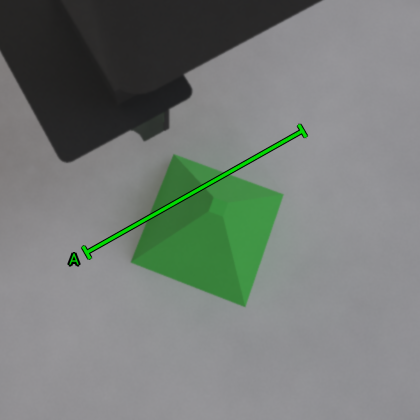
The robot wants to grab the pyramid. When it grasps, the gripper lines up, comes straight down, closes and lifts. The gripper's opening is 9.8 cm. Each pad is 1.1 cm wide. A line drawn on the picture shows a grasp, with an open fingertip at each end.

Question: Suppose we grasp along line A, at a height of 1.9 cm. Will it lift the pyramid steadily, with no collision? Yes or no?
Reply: No
